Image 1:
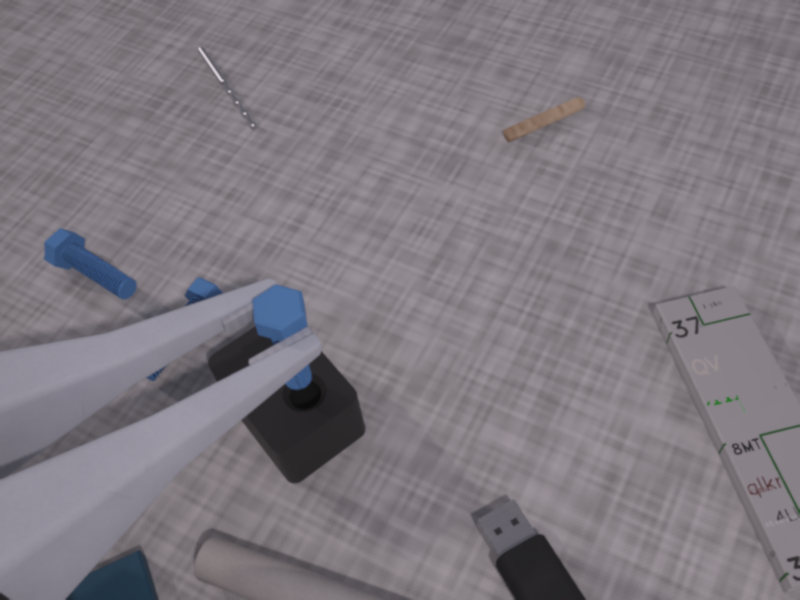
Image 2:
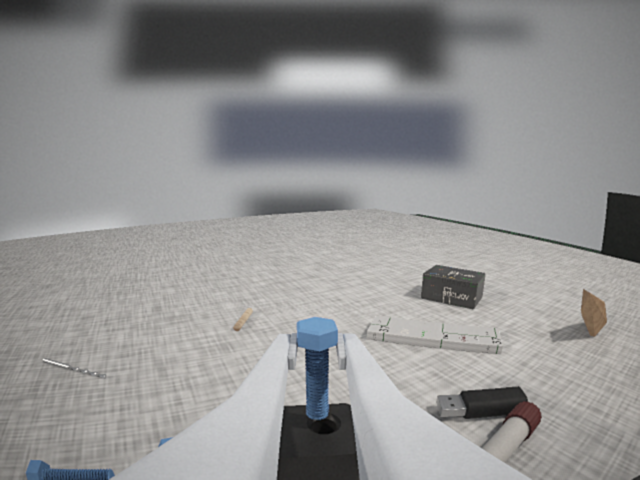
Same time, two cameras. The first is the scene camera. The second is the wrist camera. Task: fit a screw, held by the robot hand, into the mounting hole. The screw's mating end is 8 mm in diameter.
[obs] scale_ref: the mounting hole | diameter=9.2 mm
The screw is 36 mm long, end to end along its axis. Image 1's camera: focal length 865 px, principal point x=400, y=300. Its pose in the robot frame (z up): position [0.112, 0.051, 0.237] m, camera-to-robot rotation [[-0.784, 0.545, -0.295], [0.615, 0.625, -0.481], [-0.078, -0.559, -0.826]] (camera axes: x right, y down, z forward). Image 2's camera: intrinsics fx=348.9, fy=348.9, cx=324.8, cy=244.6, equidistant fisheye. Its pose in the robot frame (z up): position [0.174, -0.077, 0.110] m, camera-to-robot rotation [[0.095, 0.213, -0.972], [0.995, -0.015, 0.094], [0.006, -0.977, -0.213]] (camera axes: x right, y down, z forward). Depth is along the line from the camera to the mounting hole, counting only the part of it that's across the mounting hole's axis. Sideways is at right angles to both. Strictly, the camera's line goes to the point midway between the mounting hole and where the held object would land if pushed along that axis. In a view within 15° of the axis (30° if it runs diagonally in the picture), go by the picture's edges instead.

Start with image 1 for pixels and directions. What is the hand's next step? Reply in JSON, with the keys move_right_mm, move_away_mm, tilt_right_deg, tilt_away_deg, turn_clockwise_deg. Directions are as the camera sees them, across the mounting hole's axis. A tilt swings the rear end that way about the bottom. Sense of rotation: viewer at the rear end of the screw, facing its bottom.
{"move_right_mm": 0.4, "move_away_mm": -2.3, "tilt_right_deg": -2, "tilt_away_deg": -1, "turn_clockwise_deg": 0}
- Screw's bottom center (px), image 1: x=298, y=378
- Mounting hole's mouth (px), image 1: x=304, y=392
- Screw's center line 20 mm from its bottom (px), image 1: x=287, y=339
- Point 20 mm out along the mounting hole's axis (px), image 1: x=291, y=356
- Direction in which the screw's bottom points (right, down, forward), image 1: [0.04, 0.58, 0.81]
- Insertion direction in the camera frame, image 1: [0.08, 0.56, 0.83]
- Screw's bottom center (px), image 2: x=317, y=413
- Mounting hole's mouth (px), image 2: x=323, y=423
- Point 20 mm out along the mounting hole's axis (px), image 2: x=324, y=379
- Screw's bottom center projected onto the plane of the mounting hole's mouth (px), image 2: x=317, y=422
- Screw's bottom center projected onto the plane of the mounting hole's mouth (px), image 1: x=300, y=385
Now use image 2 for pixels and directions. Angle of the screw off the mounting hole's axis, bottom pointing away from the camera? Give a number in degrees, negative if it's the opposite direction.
-2
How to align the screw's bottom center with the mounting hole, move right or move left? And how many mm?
2 mm right
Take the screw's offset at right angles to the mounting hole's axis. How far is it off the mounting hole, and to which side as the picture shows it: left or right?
2 mm to the left
